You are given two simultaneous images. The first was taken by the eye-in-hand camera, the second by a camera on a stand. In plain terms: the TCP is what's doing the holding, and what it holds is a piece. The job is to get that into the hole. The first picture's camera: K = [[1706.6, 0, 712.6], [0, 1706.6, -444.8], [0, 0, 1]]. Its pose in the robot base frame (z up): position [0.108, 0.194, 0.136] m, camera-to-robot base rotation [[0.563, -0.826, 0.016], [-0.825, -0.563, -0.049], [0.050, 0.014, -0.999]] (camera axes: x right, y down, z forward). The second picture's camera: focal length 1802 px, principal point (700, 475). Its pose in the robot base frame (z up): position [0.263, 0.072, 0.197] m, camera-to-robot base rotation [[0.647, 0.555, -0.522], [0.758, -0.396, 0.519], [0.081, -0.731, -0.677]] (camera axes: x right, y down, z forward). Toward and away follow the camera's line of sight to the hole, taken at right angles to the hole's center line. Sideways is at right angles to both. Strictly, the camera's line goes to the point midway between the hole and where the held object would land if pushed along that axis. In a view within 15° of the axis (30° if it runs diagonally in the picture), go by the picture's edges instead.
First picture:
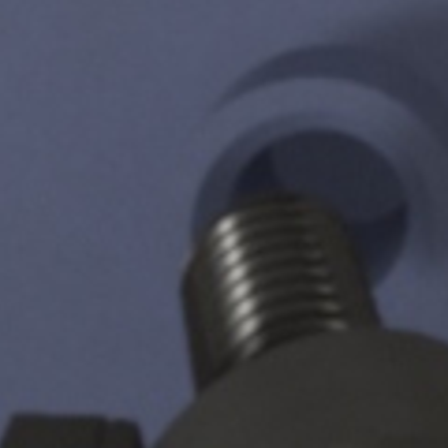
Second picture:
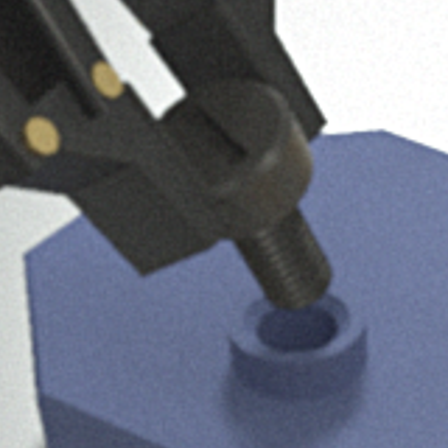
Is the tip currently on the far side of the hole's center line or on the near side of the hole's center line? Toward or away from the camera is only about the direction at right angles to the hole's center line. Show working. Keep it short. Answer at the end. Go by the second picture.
The second picture: tip at (299, 282), hole at (296, 319)
The first picture: tip at (268, 266), hole at (312, 230)
Let g be the gap along the axis, d the offset away from the second picture's camera, and s the offset to the right in the second picture
s ≈ 0.9 mm
In the second picture it looks 5.8 mm out along the axis: 0.79 g + 0.61 d = 5.8
In the first picture it looks -1.7 mm across the axis (right is positive): -0.62 d - 0.78 s = -1.7
Solving: g = 6.1 mm, d = 1.6 mm
So: Far side
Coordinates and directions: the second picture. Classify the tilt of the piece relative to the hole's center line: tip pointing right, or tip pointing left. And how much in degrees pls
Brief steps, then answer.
Tip at (299, 282)
30 mm back along its center line: (228, 159)
If it were straight, that would be at (285, 121)
The difference has a component of 59.9 px left
At about 6.94 px/mm, that's 59.9 / 6.94 = 8.6 mm
Its rear end leans asin(8.6 / 30) = 17° that way, so its tip points right
So: Right, 17 degrees
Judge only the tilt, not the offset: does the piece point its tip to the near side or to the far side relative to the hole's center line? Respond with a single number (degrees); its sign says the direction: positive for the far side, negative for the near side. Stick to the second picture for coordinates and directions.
13
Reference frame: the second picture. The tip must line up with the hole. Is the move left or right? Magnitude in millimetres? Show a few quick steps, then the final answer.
Tip at (299, 282), hole at (296, 319)
Gap along the axis ≈ 6.1 mm
Pushed straight in, it lands at (301, 312)
Its miss has a component of 5.7 px right
Scale that way ≈ 6.29 px/mm
Offset = 5.7 / 6.29 = 0.9 mm
So: Left, 0.9 mm
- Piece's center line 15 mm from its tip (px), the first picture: (301, 403)
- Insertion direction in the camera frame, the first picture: [-0.05, -0.01, 1.00]
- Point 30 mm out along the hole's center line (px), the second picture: (282, 162)
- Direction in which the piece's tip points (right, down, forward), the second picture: [0.16, 0.51, 0.84]
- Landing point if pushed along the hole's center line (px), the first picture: (286, 230)
